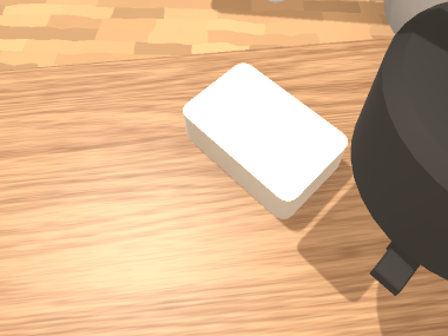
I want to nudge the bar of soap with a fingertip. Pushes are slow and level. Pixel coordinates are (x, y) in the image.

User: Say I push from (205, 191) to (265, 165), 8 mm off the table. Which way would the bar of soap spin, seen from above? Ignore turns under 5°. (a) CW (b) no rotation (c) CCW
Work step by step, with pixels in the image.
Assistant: In the image, it goes mostly right.
The center of mass is at (262, 136).
The push's line passes below the center of mass.
Pushing right, below the center of mass, turns it counterclockwise.
Answer: c
